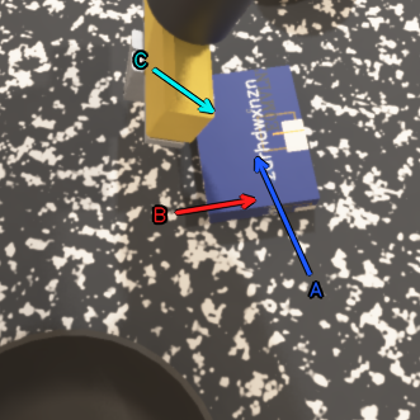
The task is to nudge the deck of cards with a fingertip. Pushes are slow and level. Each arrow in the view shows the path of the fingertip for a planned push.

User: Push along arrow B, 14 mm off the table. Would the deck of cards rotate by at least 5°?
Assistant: Yes
